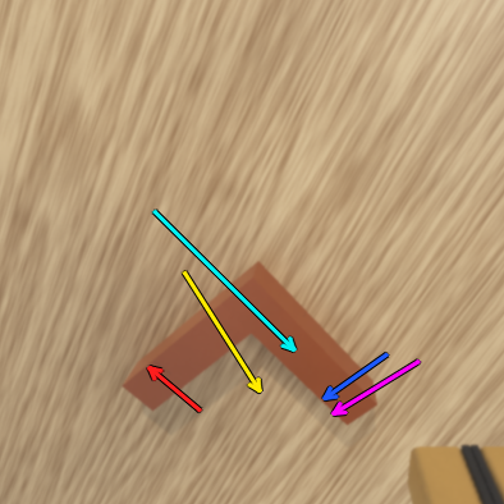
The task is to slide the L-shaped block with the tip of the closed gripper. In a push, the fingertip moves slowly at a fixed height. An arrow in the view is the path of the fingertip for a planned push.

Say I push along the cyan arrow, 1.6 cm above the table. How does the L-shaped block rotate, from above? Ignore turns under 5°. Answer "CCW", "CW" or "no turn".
CW
